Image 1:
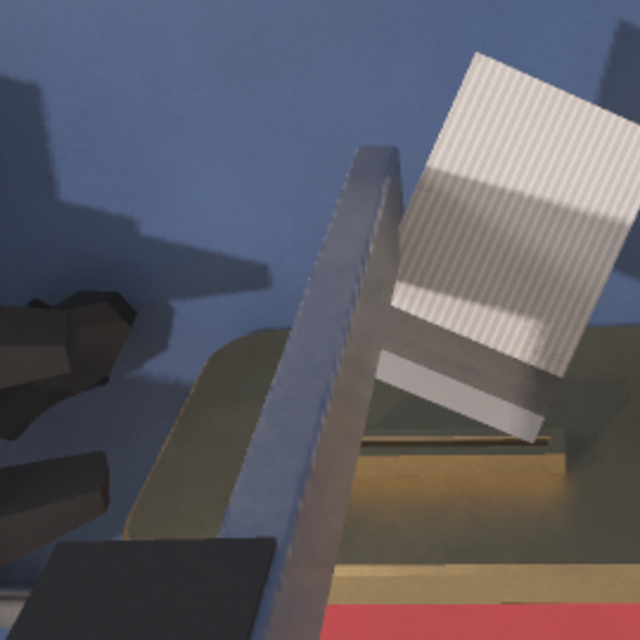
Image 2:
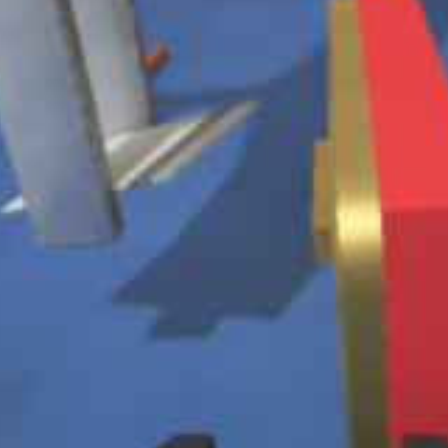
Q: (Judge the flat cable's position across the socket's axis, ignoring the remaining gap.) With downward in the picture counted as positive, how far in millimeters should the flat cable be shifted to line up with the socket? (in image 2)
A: +12 mm
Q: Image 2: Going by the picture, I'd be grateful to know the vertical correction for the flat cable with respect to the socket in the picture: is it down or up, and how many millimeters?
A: Down, 12 mm
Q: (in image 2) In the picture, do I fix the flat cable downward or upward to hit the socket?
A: Fix it downward in the picture.
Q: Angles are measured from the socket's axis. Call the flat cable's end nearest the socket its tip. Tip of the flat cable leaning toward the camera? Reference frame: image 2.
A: Yes
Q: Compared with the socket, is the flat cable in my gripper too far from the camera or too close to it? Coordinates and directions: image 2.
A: It's too close to the camera.
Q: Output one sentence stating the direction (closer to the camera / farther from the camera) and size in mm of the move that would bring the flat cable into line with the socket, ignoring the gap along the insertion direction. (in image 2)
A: Move it 6 mm farther from the camera.
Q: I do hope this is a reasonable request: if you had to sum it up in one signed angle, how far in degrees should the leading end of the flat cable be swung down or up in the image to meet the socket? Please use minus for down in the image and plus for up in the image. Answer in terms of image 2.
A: -6°
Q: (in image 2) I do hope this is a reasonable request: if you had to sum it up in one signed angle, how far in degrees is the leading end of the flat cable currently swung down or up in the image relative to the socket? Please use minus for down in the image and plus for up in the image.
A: +6°
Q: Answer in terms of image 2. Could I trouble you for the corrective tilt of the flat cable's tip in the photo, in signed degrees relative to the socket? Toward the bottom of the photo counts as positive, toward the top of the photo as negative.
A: +6°
